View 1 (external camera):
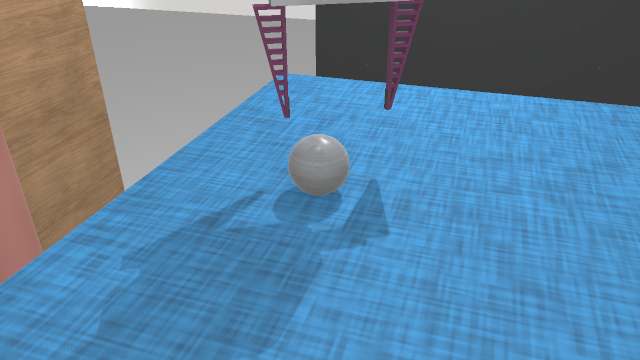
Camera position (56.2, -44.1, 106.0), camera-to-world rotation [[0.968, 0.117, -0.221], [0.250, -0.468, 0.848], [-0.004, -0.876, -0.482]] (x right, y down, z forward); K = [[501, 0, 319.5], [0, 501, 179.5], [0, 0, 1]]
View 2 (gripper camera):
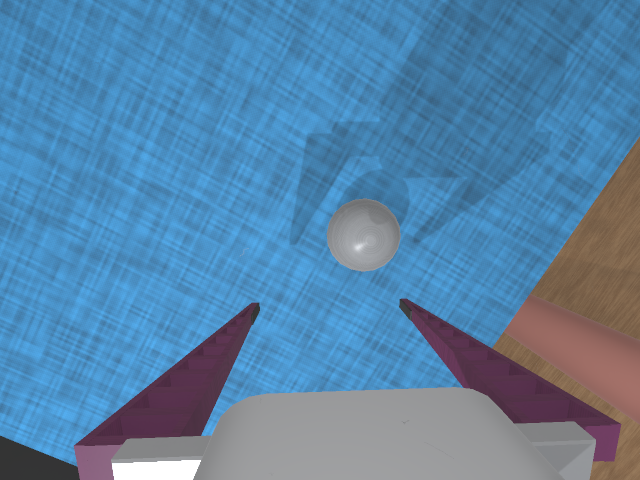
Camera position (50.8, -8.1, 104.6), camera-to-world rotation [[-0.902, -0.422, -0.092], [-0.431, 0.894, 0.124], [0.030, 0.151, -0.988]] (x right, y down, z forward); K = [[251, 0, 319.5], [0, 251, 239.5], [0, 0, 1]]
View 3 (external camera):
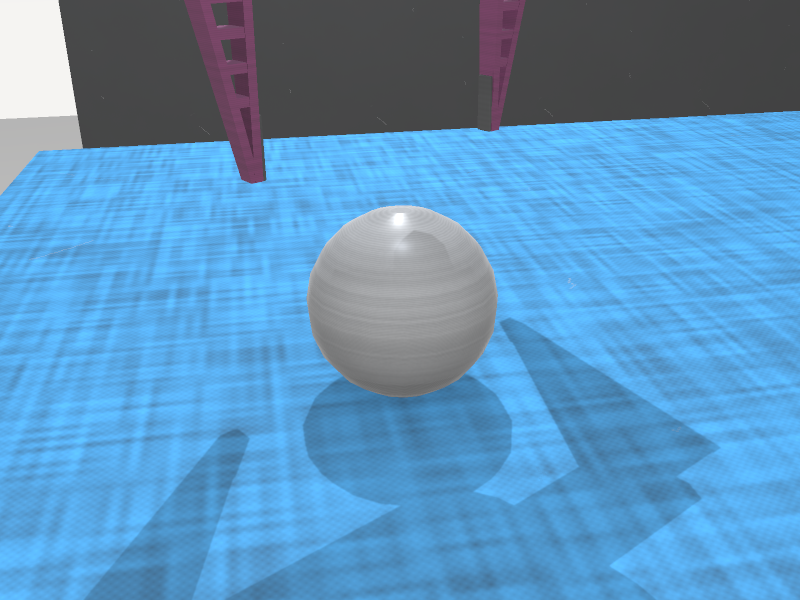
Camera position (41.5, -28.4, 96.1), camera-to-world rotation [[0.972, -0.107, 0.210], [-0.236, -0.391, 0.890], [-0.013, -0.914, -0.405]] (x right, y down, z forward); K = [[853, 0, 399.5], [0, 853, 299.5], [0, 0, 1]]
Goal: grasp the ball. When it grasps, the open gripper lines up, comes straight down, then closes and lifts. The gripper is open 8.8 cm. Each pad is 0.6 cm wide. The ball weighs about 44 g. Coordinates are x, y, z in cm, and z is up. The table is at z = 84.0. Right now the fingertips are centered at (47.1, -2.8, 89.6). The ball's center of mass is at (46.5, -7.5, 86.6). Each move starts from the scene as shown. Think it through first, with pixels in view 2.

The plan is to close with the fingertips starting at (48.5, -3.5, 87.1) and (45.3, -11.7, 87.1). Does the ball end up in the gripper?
Open fingertips: (314, 273) and (407, 188)
Their height above the table: 3.1 cm
Way in: clear.
The fingers overlap it by 2.1 cm from their tips.
Width at the pads: 4.9 cm
Once gripped, the pads press on it about 10° from head-on.
Weight: about 44 g
Center of mass: (362, 235), 0.5 cm horizontally from the middle of where it's gripped
The pads can hold that.
Answer: Yes.

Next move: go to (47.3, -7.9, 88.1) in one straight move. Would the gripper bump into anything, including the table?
Path of the gripper's tip: (330, 304) to (359, 228)
Height above the table: 5.6 cm to 4.1 cm
Nothing is in the way.
Answer: No
